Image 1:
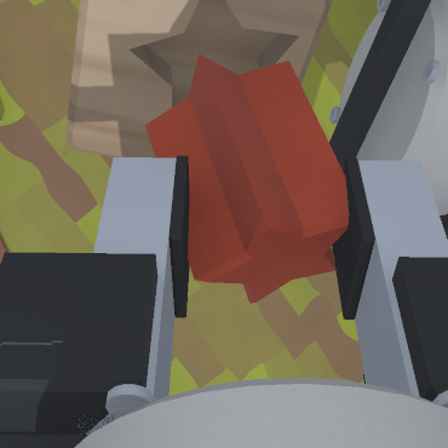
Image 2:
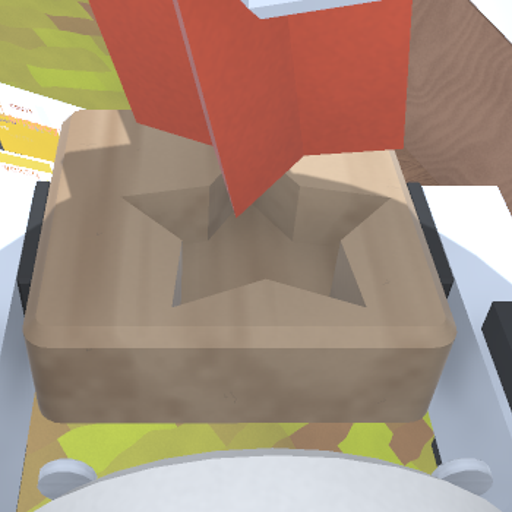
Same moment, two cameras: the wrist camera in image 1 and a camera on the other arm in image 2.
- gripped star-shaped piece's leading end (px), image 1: (221, 104)
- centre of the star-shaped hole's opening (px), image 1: (215, 69)
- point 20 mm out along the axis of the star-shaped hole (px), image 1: (221, 114)
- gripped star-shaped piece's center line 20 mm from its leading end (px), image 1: (251, 180)
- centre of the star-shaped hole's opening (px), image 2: (259, 224)
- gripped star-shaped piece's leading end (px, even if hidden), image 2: (274, 107)
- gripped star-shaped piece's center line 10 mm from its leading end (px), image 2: (264, 41)
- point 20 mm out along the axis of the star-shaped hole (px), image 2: (273, 83)
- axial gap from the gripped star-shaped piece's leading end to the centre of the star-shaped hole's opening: 17.0 mm
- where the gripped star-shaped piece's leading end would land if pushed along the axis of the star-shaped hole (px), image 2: (262, 224)
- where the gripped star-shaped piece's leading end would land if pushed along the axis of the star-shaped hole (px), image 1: (216, 67)

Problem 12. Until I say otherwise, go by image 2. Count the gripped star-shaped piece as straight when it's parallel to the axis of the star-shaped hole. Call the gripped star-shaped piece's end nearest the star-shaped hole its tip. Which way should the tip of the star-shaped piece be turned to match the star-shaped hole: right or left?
Left

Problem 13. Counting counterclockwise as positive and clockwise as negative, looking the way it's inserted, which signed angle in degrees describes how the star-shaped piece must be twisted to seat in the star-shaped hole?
-17°

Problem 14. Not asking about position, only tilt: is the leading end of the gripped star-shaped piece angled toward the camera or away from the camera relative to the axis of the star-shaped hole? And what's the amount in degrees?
19 degrees away

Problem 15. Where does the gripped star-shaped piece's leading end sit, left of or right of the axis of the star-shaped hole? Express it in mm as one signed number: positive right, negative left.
0.5

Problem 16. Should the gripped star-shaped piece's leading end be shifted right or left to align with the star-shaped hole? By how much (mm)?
0.5 mm left
